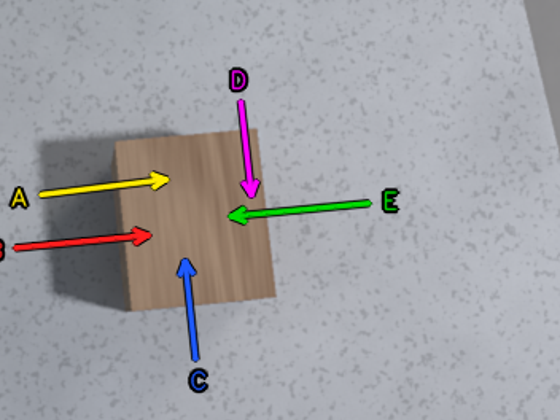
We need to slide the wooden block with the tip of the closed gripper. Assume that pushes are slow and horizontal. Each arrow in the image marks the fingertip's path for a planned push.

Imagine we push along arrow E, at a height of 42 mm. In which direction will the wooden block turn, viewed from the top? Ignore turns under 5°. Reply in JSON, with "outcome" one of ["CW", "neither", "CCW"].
{"outcome": "neither"}
